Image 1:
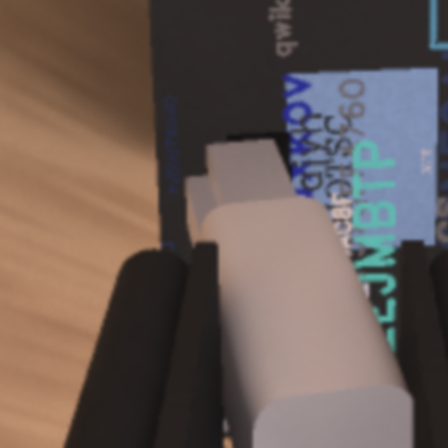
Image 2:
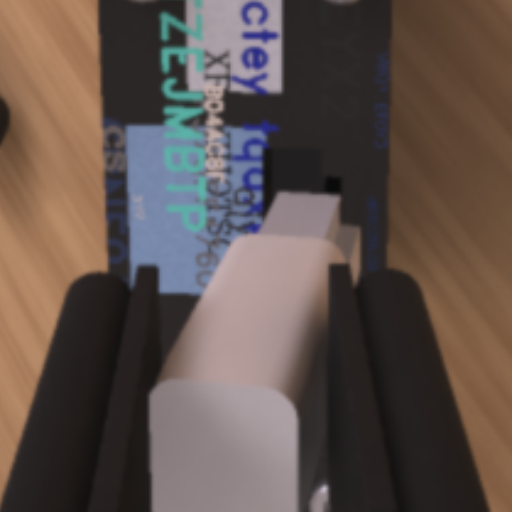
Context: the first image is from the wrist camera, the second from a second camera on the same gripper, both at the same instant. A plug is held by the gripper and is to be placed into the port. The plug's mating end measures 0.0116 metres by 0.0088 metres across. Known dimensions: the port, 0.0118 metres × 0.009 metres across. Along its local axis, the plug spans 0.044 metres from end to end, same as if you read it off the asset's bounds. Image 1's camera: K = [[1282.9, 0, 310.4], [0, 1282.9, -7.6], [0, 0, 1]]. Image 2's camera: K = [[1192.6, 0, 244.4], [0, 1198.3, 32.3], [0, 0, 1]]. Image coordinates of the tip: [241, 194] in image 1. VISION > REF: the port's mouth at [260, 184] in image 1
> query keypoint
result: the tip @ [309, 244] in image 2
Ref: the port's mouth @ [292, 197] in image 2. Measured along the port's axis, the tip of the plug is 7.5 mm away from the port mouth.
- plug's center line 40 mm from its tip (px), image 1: [323, 440]
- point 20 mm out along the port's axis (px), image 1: [273, 275]
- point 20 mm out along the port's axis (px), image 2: [280, 271]
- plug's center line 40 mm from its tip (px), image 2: [233, 439]
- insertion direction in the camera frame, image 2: [0.10, -0.23, 0.97]
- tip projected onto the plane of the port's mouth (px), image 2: [312, 218]
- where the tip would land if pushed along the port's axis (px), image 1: [237, 164]
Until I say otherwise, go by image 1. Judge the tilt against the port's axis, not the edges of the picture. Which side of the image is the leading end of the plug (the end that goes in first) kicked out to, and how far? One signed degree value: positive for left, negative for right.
6°
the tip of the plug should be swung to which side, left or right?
right
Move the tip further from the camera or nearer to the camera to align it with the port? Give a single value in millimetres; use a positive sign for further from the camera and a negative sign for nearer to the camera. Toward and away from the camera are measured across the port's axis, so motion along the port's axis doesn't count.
2.6
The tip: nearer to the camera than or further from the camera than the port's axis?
nearer
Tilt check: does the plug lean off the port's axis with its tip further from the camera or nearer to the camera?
nearer
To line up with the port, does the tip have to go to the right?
yes
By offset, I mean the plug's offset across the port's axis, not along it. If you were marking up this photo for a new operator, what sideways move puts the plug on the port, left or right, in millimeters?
Right, 2.1 mm
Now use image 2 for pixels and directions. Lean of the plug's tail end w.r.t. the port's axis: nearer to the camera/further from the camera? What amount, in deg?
nearer, 1°
